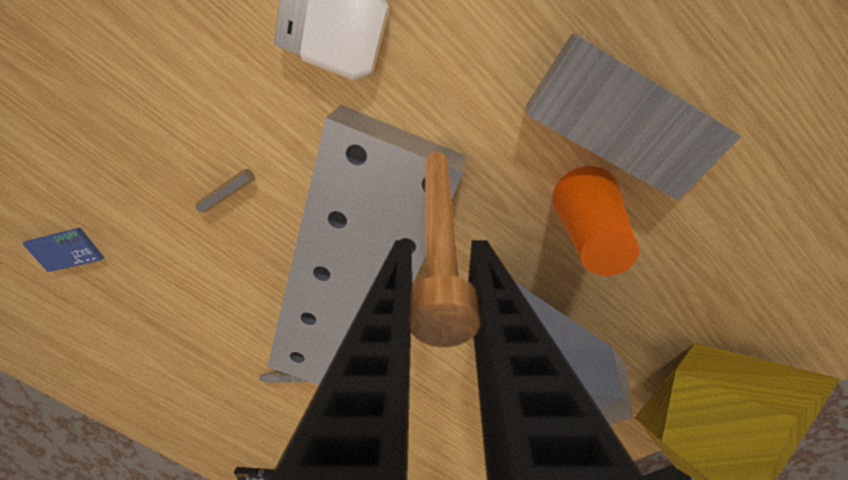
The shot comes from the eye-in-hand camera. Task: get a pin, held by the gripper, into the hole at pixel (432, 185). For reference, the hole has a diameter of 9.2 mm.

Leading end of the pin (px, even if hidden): [436, 161]
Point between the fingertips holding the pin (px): [440, 260]
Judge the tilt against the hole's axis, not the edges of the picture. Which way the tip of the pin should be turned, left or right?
It should be turned to the right.
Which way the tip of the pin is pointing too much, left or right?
It points too much to the left.
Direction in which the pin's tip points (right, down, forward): [0.00, -0.62, 0.78]
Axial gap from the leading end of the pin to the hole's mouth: 0.0063 m
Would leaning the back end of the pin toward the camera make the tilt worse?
No
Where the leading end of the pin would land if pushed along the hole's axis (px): [438, 155]
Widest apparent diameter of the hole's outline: 22 px
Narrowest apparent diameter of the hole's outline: 20 px
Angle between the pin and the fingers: 0 deg
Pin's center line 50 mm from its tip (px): [440, 241]
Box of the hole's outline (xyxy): [421, 175, 443, 195]
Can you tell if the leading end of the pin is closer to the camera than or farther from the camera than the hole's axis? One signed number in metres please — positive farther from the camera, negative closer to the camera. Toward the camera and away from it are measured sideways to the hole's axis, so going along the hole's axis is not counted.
-0.0133
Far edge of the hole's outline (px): [429, 194]
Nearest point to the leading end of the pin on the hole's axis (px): [430, 191]
